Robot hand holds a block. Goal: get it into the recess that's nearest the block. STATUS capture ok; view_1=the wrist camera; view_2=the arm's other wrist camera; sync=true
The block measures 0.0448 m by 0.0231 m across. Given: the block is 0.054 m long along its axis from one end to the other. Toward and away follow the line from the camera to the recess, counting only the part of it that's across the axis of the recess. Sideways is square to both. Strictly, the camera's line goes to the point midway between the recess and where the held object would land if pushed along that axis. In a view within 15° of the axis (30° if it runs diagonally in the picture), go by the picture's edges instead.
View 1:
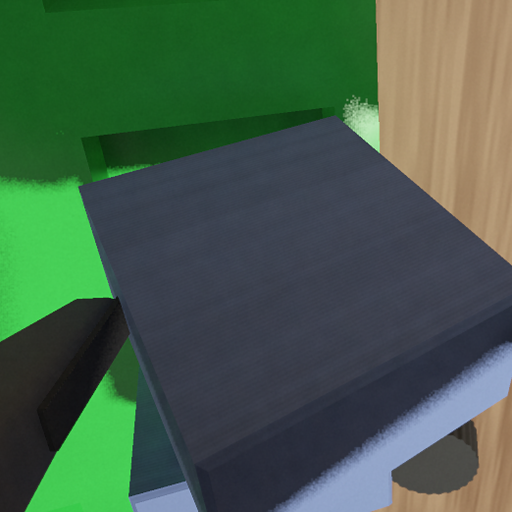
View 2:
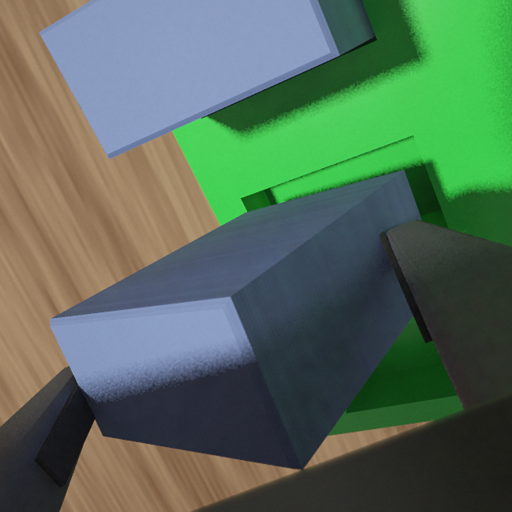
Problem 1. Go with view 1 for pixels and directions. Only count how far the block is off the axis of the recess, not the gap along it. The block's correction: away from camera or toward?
Away from the camera.
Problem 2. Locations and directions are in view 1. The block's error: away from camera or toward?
Toward the camera.
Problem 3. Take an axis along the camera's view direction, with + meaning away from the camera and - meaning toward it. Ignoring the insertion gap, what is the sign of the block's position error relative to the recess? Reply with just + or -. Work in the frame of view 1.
-
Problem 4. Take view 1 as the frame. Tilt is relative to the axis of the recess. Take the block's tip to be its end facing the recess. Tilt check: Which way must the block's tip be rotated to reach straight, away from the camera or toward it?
The tip must be rotated 6.9° away from the camera.
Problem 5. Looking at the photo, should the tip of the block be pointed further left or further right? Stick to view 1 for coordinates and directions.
It should be pointed further right.
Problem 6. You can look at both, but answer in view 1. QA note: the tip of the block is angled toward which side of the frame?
Left
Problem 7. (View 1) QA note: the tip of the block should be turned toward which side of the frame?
Right
